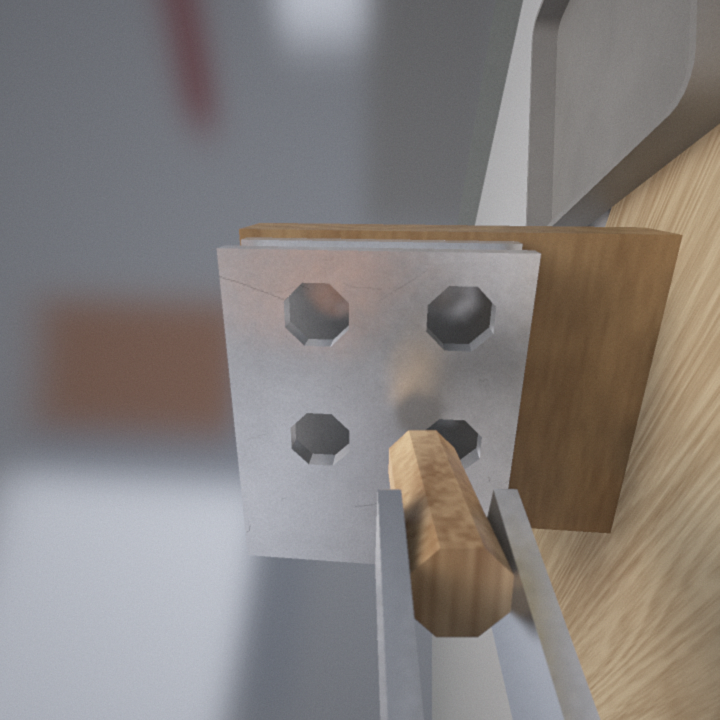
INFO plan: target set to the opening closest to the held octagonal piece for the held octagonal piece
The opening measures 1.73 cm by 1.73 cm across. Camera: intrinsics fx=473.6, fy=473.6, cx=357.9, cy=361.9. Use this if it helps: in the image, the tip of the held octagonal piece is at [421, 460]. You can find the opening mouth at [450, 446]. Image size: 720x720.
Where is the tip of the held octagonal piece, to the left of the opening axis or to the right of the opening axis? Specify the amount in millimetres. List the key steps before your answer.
Tip at [421, 460], opening at [450, 446]
Gap along the axis ≈ 12.5 mm
Pushed straight in, it lands at [419, 436]
Its miss has a component of 28.8 px to the left
Scale that way ≈ 3.53 px/mm
Offset = 28.8 / 3.53 = 8.2 mm
Final answer: 8.2 mm left

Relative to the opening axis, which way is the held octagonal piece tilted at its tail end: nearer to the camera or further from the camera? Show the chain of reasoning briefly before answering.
If it were straight, the held octagonal piece would be seen about 33° from end-on
It's seen about 27° from end-on
Its tail end leans 33 - 27 = 6° nearer to the camera, so its tip points further from the camera
Final answer: Nearer

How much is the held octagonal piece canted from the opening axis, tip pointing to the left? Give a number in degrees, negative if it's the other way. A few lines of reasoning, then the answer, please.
Tip at [421, 460]
30 mm back along its center line: [440, 527]
If it were straight, that would be at [426, 542]
The difference has a component of 16.3 px to the right
At about 5.0 px/mm, that's 16.3 / 5.0 = 3.3 mm
Its tail end leans asin(3.3 / 30) = 6° that way, so its tip points to the left
Final answer: +6

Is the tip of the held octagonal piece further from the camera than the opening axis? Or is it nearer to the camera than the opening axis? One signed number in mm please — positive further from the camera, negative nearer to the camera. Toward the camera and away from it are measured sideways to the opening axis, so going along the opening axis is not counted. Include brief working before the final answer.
Tip at [421, 460], opening at [450, 446]
Gap along the axis ≈ 12.5 mm
Pushed straight in, it lands at [419, 436]
Its miss has a component of 12.4 px nearer to the camera
Scale that way ≈ 3.06 px/mm
Offset = 12.4 / 3.06 = 4.1 mm
Final answer: -4.1

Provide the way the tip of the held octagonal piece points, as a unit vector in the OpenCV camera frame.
[0.00, -0.25, 0.97]

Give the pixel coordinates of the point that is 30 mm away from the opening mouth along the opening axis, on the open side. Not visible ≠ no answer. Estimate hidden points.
[461, 515]
